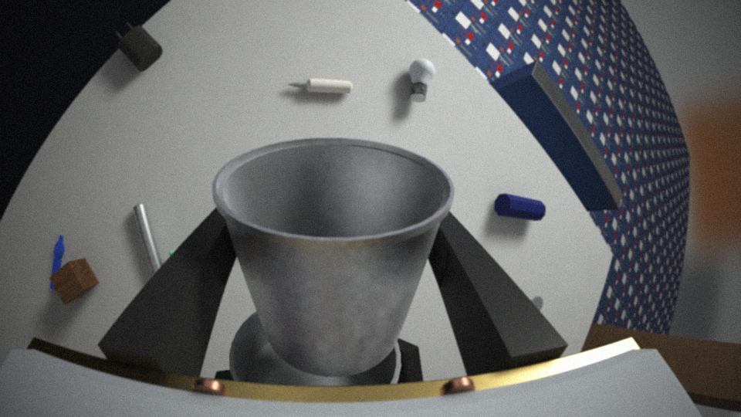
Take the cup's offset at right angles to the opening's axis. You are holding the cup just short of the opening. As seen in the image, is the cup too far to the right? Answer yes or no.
Yes
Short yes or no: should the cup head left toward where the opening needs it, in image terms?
Yes
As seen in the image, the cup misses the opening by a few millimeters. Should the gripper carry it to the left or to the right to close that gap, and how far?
To the left, 7 mm
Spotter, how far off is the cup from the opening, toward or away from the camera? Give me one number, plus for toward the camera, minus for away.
-3 mm
